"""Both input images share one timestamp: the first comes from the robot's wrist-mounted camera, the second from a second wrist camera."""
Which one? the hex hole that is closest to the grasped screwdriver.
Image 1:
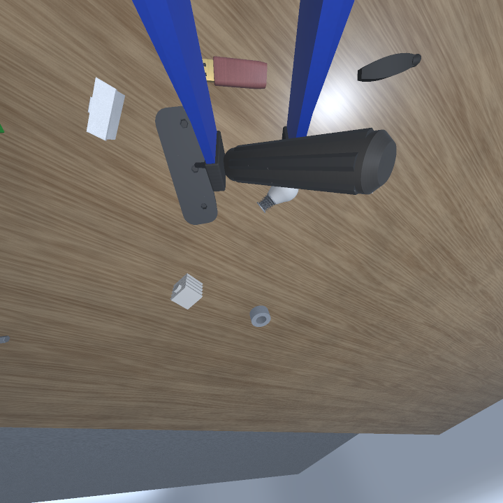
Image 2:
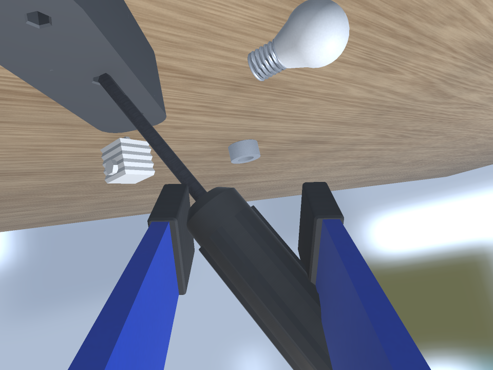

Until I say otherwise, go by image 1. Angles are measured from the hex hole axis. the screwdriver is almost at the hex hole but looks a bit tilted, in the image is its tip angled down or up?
its tip is angled down.
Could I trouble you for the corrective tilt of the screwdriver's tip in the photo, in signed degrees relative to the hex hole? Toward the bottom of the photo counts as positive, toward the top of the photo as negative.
-4.4°
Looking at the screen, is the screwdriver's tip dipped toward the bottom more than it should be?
Yes
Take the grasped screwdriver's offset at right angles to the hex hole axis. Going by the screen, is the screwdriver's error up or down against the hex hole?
The error is up on the screen.
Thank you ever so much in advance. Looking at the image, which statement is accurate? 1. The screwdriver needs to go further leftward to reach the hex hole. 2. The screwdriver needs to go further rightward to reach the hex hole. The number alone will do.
1
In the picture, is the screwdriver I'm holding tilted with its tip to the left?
Yes
